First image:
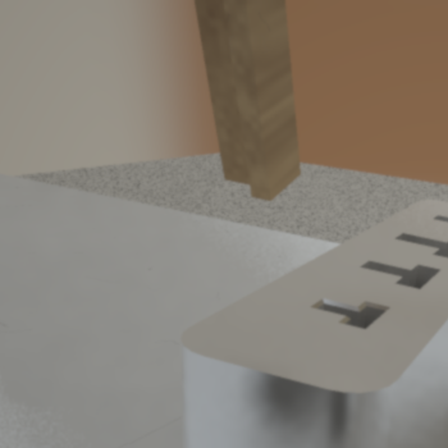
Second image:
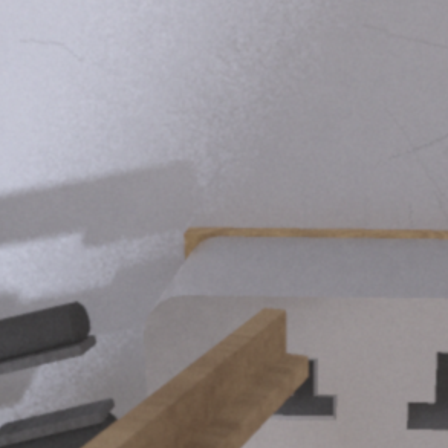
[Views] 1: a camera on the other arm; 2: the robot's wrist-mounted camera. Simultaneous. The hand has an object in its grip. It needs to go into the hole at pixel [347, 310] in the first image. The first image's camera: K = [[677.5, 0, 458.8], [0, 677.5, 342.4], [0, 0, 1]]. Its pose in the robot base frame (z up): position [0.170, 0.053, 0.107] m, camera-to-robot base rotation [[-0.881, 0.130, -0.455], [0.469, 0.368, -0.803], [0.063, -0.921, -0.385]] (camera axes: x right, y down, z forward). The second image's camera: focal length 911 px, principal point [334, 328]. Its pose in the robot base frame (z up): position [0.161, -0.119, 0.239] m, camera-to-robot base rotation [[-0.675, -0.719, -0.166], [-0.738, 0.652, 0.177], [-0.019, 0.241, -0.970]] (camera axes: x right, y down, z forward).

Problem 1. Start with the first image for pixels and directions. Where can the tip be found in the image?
[258, 181]
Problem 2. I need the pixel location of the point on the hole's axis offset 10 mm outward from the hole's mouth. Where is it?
[351, 264]
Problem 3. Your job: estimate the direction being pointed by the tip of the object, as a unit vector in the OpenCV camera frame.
[-0.07, 0.76, 0.64]
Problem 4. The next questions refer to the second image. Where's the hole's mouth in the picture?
[303, 389]
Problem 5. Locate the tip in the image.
[275, 341]
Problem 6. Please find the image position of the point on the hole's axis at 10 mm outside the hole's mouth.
[300, 409]
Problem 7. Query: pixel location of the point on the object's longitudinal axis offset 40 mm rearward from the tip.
[169, 434]
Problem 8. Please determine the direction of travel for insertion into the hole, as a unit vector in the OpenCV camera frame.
[0.02, -0.32, 0.95]
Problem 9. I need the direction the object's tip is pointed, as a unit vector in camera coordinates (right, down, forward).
[0.31, -0.31, 0.90]
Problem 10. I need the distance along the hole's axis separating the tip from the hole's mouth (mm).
23.5 mm
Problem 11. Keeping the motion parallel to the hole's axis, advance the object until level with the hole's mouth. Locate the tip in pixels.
[285, 301]
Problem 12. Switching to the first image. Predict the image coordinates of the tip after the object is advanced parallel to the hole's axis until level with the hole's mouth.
[255, 294]
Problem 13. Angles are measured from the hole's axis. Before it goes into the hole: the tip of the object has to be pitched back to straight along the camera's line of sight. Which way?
Toward the lens
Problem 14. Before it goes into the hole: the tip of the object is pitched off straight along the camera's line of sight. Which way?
Away from the lens
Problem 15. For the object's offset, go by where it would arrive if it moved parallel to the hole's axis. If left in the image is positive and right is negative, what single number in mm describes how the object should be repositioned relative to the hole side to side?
-18.7 mm
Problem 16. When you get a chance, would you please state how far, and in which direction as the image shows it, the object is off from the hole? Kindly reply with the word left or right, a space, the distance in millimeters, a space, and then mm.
left 18.7 mm
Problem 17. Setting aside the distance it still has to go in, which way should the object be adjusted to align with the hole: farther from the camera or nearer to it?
Nearer
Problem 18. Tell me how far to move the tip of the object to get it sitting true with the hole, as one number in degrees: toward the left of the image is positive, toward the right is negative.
7°
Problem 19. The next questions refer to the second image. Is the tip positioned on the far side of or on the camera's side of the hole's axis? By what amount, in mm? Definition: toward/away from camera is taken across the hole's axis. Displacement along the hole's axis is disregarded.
camera's side, 18.2 mm
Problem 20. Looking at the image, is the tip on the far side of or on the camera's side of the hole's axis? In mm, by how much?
camera's side, 18.2 mm
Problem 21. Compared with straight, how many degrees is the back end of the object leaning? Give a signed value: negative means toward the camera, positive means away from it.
+3°
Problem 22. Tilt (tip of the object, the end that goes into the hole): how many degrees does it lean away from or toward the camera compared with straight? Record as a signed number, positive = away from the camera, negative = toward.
-3°
